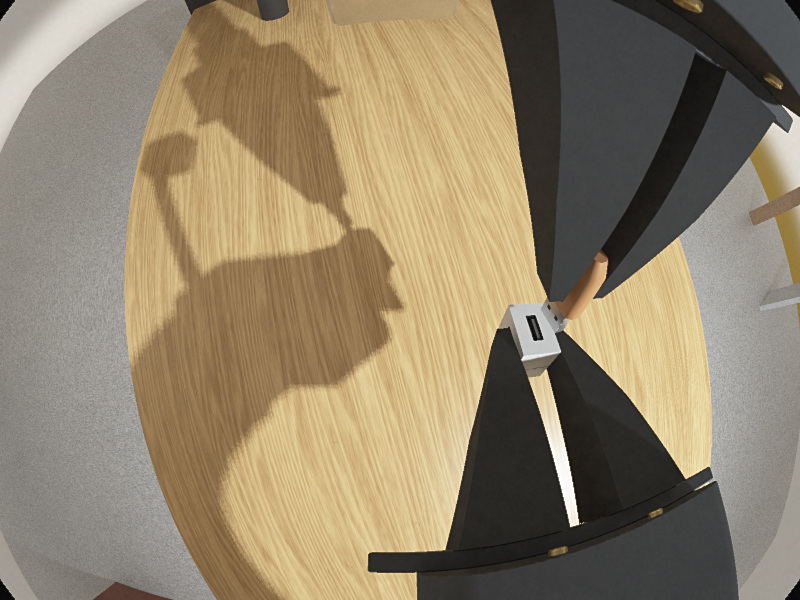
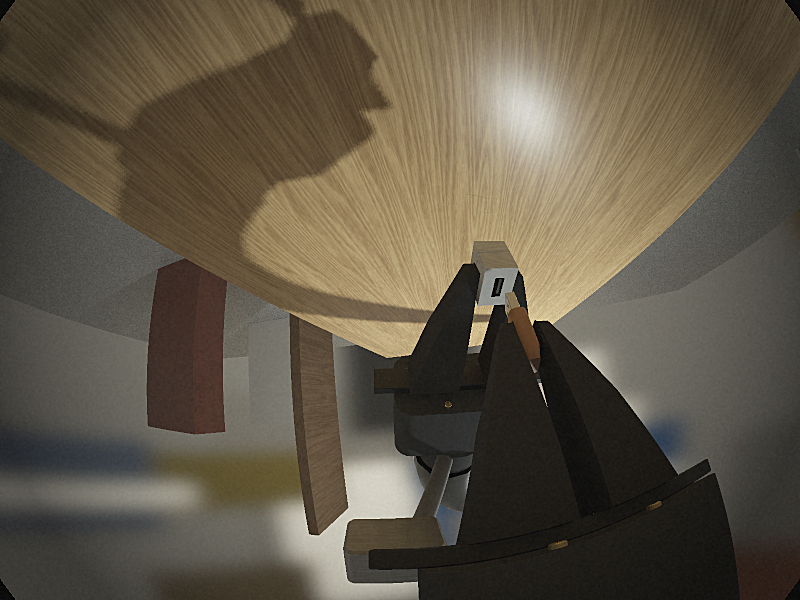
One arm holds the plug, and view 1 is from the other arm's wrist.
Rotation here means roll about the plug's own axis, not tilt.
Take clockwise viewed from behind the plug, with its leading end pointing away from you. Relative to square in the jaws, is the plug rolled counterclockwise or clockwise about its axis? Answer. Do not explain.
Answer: counterclockwise
